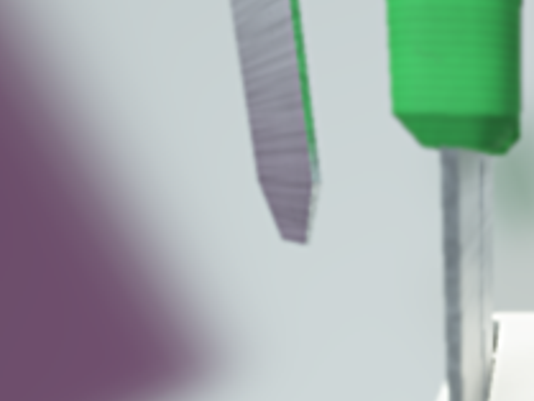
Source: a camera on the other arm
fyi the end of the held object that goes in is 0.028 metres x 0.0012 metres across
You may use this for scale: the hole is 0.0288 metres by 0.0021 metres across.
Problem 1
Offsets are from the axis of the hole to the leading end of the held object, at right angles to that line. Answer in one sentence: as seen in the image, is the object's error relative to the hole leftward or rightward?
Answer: Its error is leftward.
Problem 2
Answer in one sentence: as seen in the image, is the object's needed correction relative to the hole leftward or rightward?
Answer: Its needed correction is rightward.
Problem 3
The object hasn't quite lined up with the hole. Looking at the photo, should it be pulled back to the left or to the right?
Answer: It should be pulled back to the right.
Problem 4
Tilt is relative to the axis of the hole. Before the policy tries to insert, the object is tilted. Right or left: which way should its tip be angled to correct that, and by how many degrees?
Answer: Left, 2 degrees
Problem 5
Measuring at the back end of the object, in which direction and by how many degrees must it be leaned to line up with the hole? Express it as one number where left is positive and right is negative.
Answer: -2°
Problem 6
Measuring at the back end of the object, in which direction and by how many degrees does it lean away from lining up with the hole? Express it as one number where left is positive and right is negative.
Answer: +2°
